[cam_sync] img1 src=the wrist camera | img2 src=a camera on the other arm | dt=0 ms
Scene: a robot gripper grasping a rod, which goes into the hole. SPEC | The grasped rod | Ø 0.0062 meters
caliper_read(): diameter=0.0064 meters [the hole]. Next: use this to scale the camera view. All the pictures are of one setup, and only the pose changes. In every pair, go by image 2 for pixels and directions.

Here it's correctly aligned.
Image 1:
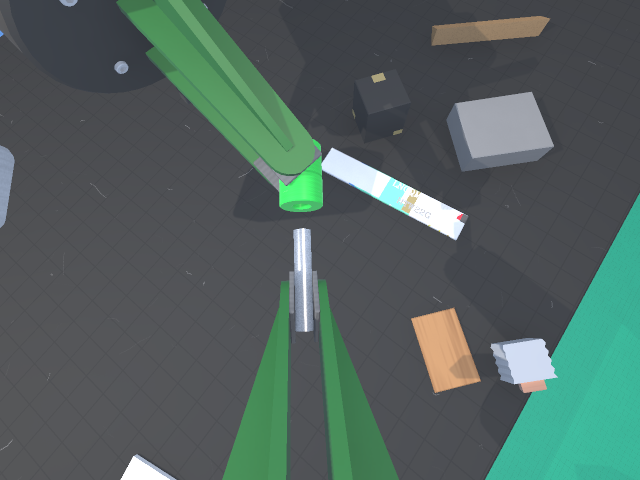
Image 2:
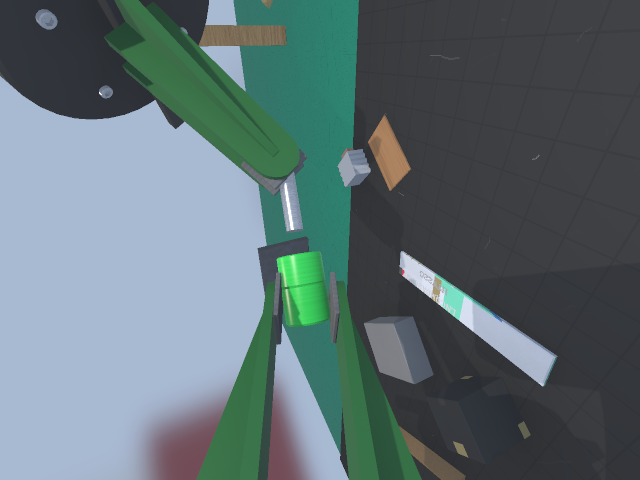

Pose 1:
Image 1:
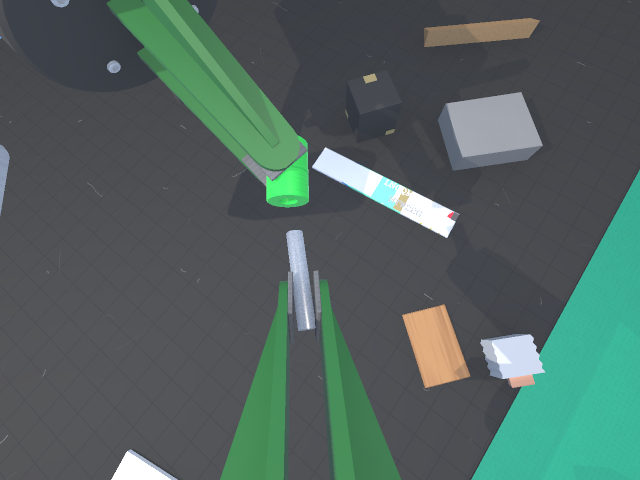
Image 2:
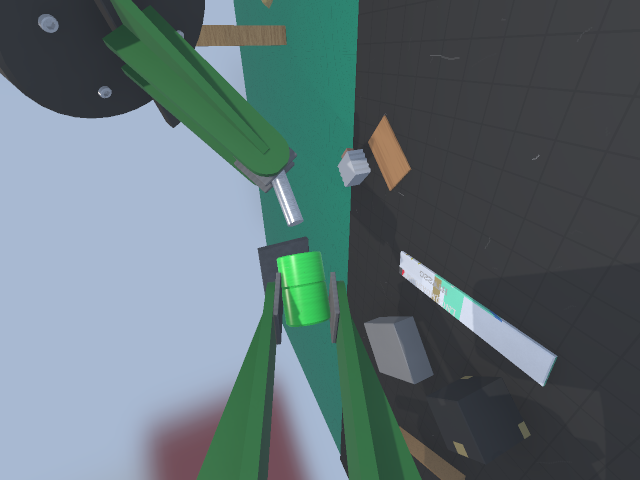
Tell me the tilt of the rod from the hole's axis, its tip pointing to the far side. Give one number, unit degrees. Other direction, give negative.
-5
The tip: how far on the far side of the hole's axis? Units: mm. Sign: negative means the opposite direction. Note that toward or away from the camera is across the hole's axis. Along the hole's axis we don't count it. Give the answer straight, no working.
2.3
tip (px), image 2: (295, 223)
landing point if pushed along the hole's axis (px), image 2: (300, 255)

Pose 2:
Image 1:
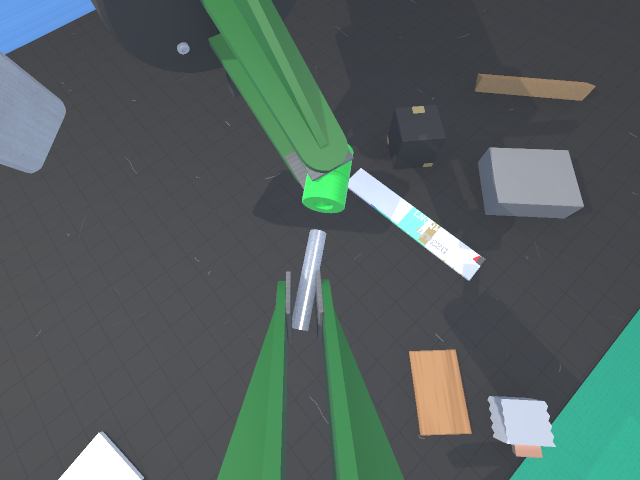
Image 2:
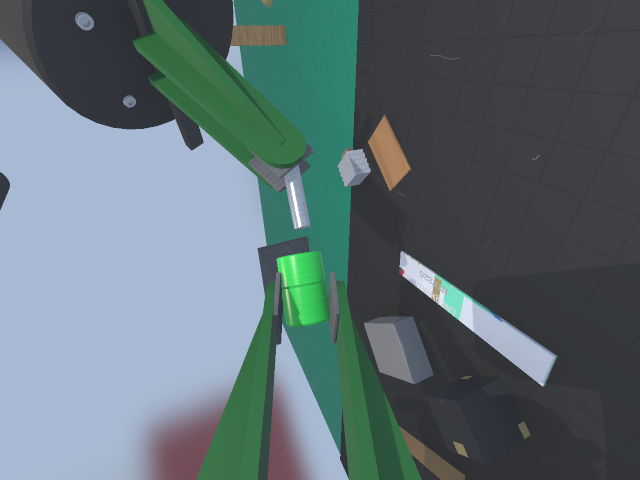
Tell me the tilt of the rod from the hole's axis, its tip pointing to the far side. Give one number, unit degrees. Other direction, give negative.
1
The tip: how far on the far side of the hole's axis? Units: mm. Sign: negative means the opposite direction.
0.4
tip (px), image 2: (302, 227)
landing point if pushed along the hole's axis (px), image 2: (306, 253)

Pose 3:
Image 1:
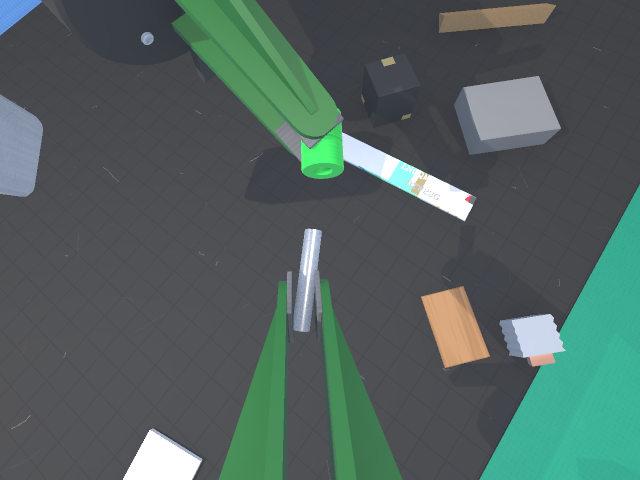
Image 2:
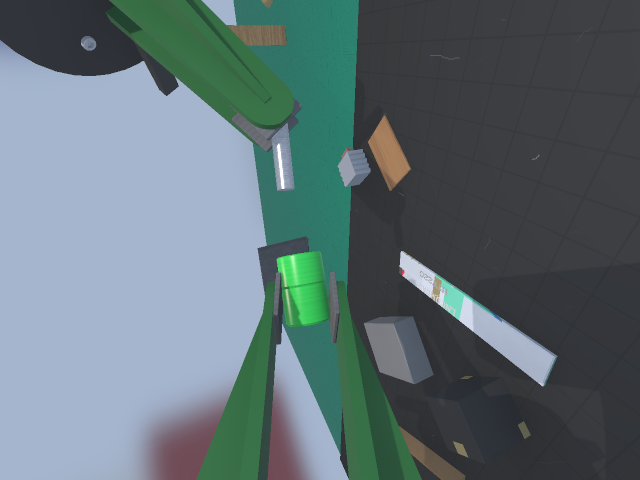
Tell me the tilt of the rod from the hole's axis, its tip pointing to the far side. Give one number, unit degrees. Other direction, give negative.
9
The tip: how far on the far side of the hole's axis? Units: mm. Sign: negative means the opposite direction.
-4.6
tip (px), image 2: (285, 189)
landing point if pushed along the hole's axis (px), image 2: (296, 254)

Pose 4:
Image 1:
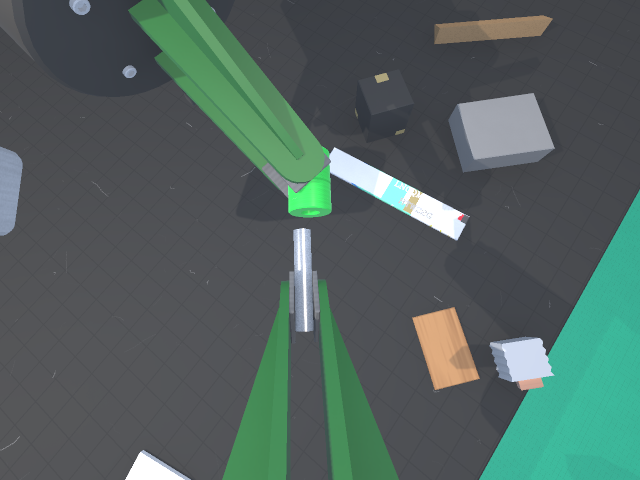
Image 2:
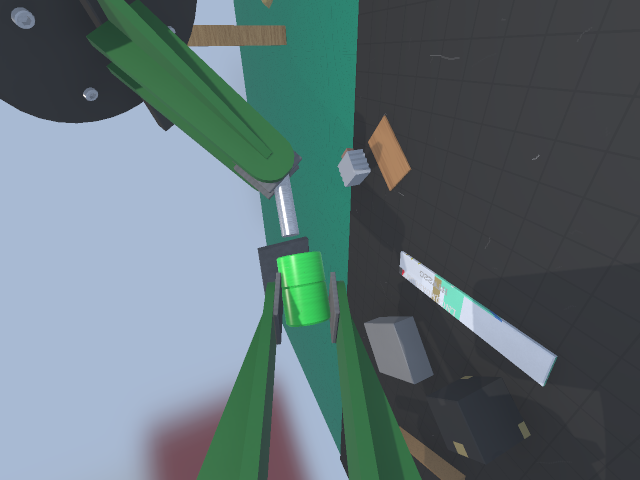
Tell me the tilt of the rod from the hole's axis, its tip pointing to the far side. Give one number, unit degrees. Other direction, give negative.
0
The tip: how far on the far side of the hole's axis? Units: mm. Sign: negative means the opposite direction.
-3.5
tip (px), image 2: (290, 235)
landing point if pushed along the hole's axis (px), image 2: (293, 255)

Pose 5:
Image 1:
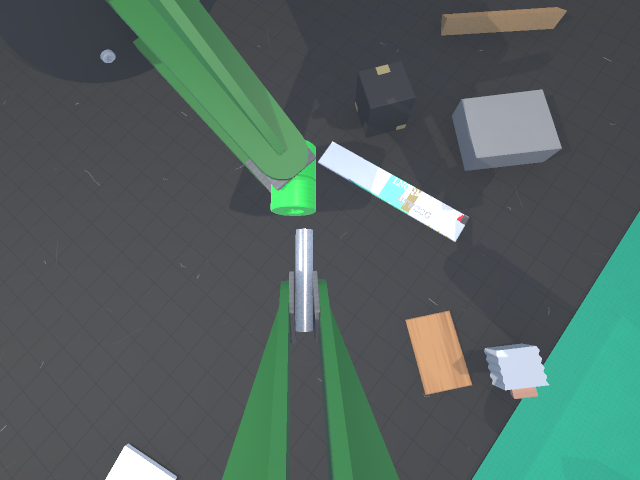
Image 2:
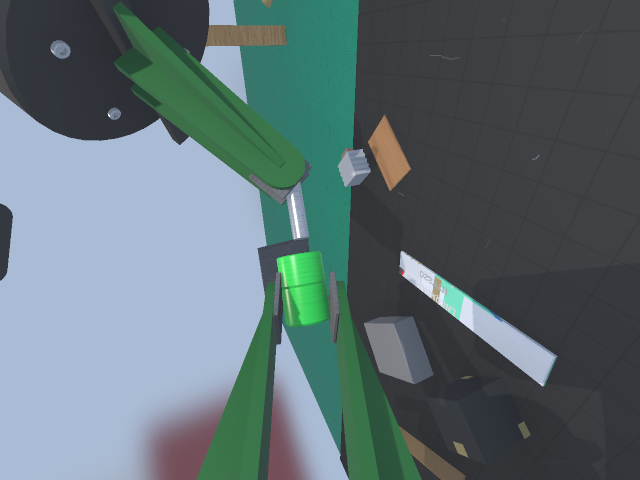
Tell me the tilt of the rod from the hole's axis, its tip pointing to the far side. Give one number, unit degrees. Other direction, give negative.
0
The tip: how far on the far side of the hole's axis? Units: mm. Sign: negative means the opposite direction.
4.2
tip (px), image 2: (301, 238)
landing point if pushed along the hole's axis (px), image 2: (303, 255)
